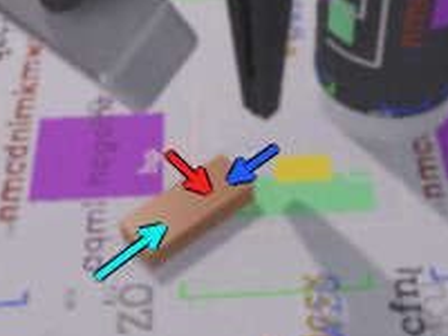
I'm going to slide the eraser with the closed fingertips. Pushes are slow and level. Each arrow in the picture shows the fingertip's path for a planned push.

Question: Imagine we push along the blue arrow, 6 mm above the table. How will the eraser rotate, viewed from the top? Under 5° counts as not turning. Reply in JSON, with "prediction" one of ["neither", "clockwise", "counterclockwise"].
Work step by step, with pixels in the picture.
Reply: The push goes from (274, 149) to (231, 179).
In the picture, it goes mostly left.
The center of mass is at (188, 210).
The push's line passes through the center of mass.
Pushing left, through the center of mass, slides it with almost no turn.
Answer: {"prediction": "neither"}
